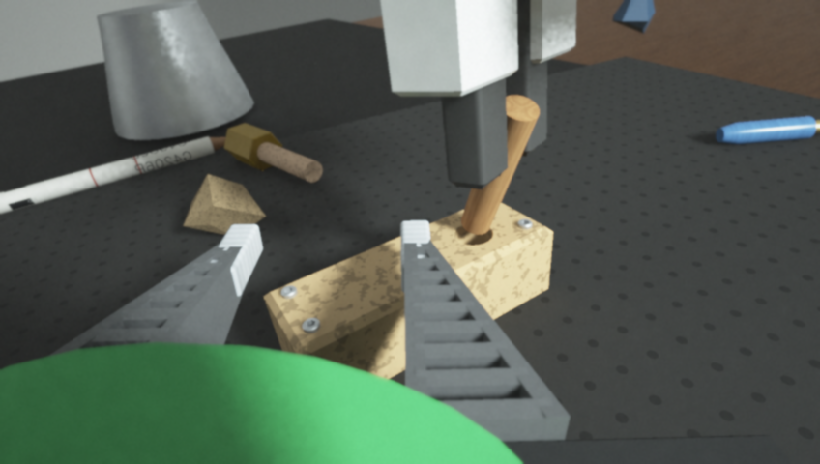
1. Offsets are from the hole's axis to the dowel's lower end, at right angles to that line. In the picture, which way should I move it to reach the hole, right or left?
left
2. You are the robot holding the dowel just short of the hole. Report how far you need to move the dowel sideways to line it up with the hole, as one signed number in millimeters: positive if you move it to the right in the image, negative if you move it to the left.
-0.8 mm
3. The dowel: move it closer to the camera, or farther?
Closer
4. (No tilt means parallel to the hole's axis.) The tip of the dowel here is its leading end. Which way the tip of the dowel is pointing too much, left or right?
It points too much to the left.
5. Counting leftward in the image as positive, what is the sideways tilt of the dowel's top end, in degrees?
-14°
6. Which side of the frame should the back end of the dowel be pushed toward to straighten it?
Left
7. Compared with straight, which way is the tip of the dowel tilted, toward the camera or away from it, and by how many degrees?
Away from the camera, 20°
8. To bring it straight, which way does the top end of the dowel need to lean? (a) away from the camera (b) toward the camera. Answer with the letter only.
a
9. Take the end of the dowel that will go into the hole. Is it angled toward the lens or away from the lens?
Away from the lens
